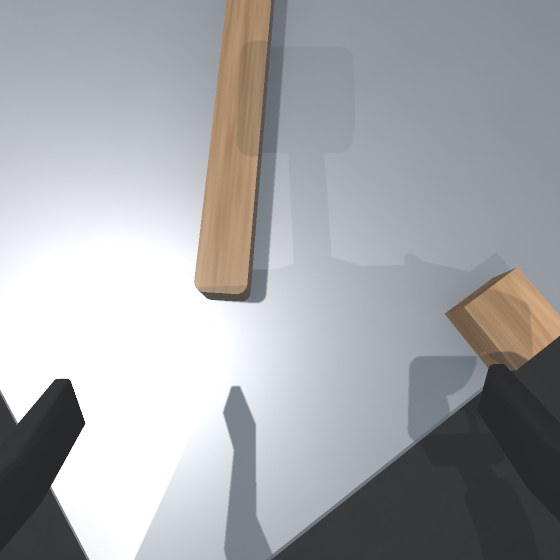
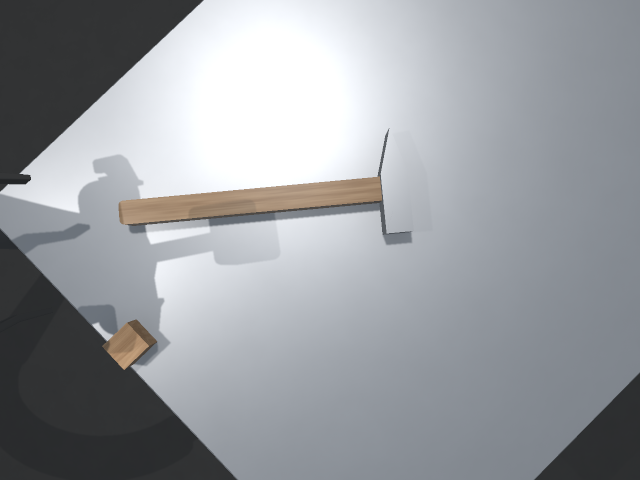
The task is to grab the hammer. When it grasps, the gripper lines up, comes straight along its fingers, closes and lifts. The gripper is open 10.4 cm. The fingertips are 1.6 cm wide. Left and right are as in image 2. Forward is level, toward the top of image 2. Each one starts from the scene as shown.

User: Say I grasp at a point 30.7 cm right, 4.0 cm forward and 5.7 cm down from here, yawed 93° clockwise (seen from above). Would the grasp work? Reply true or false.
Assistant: true

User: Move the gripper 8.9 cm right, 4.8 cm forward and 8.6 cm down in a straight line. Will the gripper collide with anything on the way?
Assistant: Yes

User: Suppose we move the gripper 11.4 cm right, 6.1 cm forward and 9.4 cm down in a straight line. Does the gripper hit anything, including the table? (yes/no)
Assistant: yes

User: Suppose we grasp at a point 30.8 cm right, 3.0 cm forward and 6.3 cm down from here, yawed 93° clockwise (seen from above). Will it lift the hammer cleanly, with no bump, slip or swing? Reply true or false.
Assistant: true

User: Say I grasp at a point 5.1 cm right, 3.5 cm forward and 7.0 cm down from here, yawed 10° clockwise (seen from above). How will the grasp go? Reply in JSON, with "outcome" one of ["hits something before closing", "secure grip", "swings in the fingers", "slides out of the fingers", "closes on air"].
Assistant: {"outcome": "swings in the fingers"}

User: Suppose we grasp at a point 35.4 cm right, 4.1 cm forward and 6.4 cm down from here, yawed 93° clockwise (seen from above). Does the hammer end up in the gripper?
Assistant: No.
